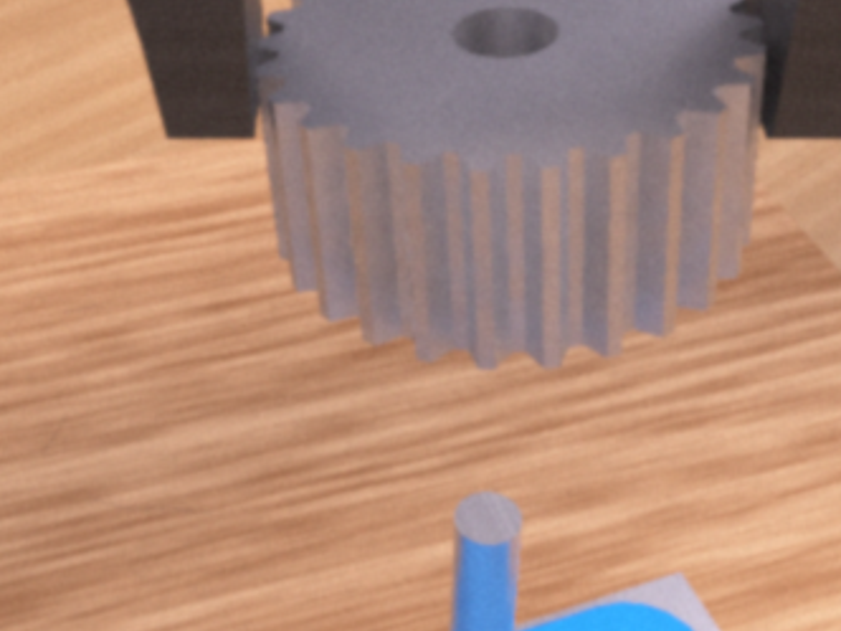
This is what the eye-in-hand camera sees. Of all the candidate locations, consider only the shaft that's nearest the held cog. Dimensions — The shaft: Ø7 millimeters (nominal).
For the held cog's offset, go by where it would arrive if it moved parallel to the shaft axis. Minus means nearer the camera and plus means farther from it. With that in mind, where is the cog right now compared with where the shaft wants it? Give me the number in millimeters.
-3.1 mm
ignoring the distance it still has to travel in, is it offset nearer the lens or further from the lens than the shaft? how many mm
nearer the lens, 3.1 mm
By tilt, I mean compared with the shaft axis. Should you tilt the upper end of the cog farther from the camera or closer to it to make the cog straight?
closer
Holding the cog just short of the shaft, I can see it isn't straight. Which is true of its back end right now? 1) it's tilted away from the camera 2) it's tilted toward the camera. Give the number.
1
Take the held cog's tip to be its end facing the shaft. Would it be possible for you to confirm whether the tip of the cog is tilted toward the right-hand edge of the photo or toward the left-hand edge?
It is tilted toward the right-hand edge.
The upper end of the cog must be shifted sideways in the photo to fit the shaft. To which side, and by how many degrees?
Right, 4°
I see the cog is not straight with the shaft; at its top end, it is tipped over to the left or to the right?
It is tipped to the left.
